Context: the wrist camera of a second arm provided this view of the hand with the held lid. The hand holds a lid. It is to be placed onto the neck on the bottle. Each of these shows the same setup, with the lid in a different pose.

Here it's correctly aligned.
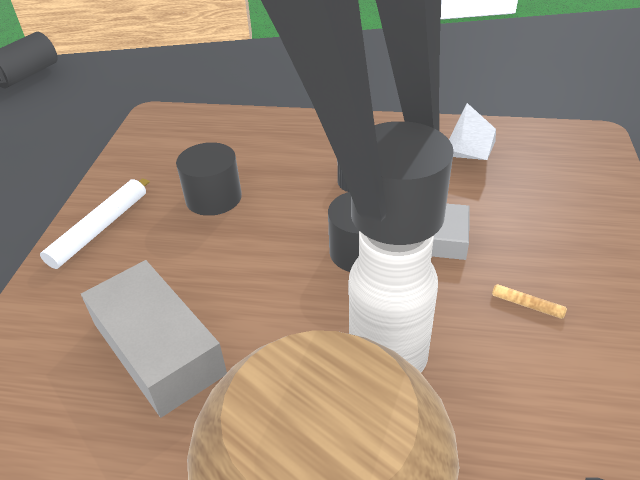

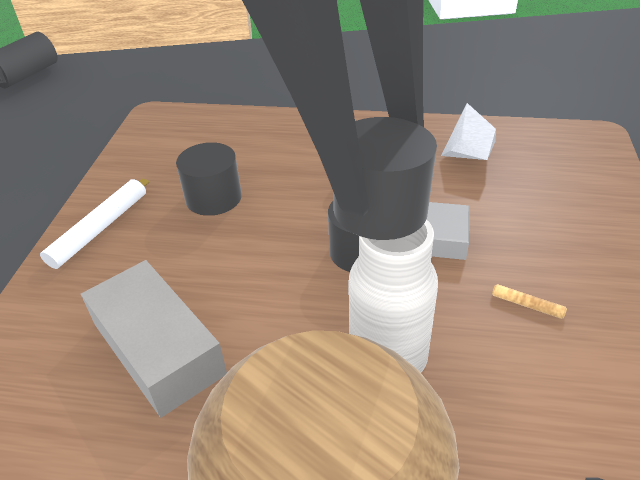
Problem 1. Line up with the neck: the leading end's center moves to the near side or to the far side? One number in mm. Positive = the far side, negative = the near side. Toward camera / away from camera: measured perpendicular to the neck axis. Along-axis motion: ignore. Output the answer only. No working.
1
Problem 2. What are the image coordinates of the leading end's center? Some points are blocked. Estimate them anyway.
(380, 210)

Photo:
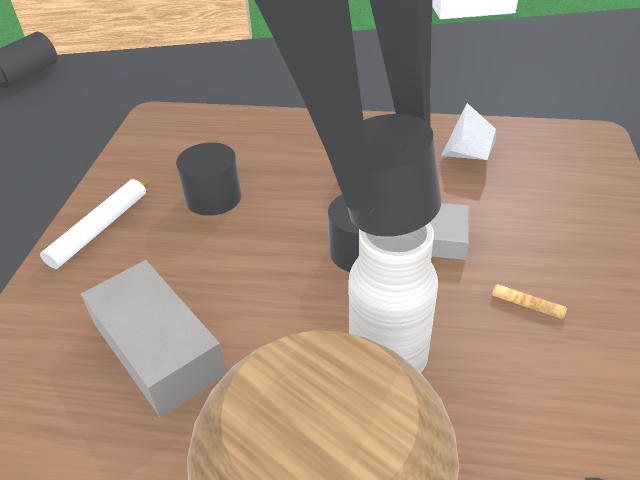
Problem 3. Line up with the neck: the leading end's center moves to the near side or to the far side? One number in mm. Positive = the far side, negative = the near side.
-2
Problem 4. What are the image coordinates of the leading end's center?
(394, 205)
